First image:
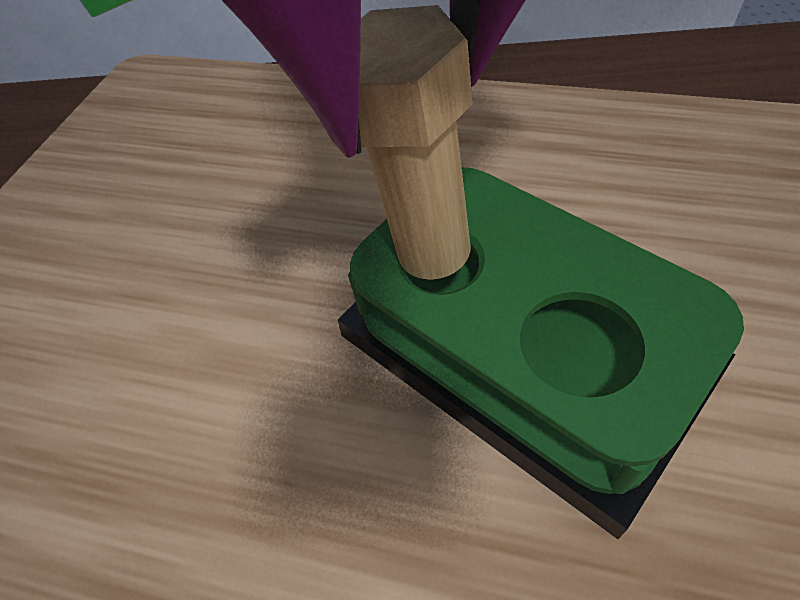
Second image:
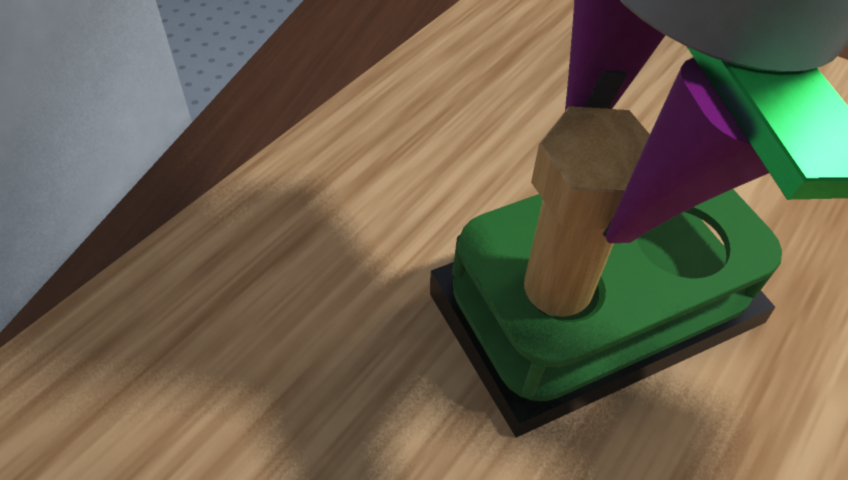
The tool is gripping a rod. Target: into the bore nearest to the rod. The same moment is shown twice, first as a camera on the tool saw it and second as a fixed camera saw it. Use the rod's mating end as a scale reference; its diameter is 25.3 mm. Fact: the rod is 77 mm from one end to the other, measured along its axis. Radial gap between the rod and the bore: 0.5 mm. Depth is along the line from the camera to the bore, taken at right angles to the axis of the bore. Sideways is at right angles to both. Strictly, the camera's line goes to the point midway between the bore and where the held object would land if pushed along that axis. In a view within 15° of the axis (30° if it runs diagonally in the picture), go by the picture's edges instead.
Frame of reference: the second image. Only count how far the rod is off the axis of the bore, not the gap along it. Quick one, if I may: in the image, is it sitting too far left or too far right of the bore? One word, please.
left

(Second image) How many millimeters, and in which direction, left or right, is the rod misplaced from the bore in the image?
2.3 mm, left

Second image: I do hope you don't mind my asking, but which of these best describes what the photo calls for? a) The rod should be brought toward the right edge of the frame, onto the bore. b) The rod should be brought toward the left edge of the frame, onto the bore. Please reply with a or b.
a

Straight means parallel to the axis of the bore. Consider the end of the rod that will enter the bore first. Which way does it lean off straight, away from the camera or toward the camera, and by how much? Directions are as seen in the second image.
Away from the camera, 4°

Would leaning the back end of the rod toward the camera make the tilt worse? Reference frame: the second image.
Yes

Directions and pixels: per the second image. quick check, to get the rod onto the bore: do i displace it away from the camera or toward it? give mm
away from the camera, 2.3 mm

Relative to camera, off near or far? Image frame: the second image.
Near

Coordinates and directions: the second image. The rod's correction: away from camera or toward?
Away from the camera.
